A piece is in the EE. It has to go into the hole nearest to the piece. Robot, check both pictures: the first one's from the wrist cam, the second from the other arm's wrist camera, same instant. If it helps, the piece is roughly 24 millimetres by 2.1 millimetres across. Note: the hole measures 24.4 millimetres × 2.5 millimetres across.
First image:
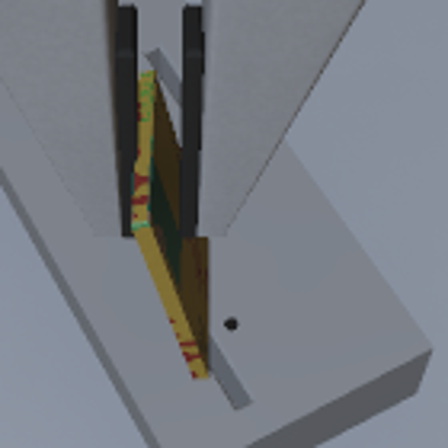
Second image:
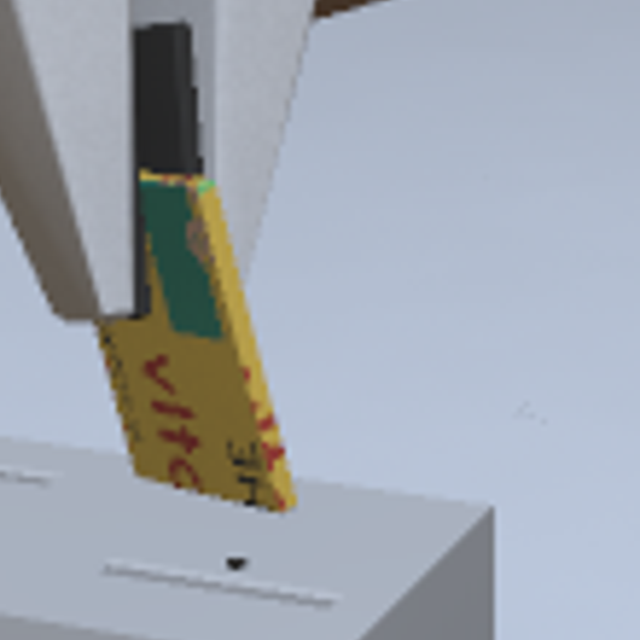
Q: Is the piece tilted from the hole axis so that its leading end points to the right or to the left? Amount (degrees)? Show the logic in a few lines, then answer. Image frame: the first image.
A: Leading end at (202, 308)
30 mm back along its center line: (147, 155)
If it were straight, that would be at (190, 180)
The difference has a component of 40.9 px to the left
At about 8.72 px/mm, that's 40.9 / 8.72 = 4.7 mm
Its rear end leans asin(4.7 / 30) = 9° that way, so its leading end points to the right
=> Right, 9°
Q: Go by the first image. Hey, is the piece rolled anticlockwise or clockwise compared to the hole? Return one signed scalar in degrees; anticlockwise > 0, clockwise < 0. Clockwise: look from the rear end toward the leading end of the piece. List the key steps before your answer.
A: Across its leading end, its midline runs from (194, 309) to (209, 307)
Matched to the hole, that would run from (195, 312) to (208, 304)
So it's rolled about 28° clockwise
=> -28
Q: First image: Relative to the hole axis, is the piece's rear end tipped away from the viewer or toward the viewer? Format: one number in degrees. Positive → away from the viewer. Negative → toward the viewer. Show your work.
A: Leading end at (202, 308)
30 mm back along its center line: (147, 155)
If it were straight, that would be at (190, 180)
The difference has a component of 32.6 px away from the viewer
At about 7.25 px/mm, that's 32.6 / 7.25 = 4.5 mm
Its rear end leans asin(4.5 / 30) = 9° that way, so its leading end points toward the viewer
=> 9
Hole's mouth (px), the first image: (204, 338)
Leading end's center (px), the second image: (214, 491)
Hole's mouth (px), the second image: (215, 582)
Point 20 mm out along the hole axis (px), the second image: (210, 386)
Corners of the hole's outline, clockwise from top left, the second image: (97, 569), (109, 560), (337, 595), (326, 605)
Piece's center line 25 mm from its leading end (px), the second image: (149, 246)
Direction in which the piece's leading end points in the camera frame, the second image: [0.22, 0.94, 0.27]
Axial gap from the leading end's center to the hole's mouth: 9.4 mm
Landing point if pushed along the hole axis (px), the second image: (216, 582)
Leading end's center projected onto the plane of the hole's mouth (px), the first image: (204, 338)
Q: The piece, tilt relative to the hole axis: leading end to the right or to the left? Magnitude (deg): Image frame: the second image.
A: Right, 12°
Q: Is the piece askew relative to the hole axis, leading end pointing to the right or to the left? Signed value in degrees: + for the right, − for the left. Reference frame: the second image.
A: 12
